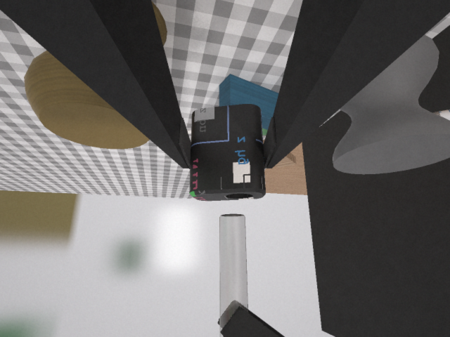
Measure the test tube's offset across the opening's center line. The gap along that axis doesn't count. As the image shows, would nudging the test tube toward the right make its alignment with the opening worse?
No
